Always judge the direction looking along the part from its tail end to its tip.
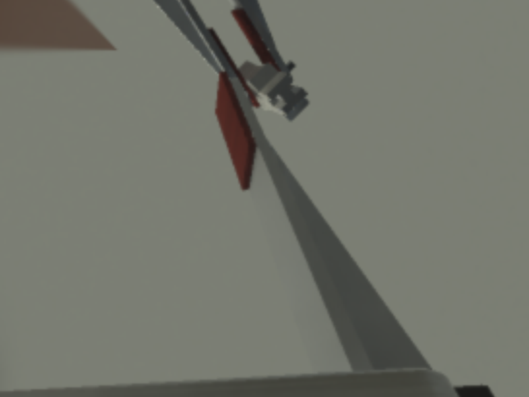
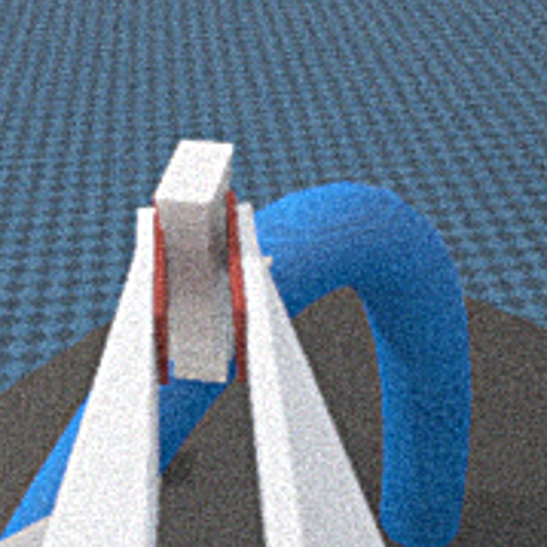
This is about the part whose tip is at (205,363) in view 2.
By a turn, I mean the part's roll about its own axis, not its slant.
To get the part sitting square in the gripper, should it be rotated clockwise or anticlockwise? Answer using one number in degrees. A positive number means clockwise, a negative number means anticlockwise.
-13.5
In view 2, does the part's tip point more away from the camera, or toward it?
away
